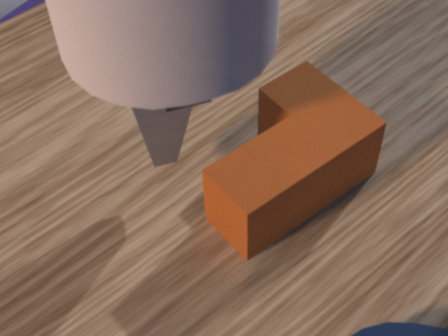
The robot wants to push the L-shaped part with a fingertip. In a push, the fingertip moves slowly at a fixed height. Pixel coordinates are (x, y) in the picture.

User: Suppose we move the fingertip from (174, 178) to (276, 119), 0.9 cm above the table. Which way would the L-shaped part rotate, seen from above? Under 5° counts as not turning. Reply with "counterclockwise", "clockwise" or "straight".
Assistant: clockwise
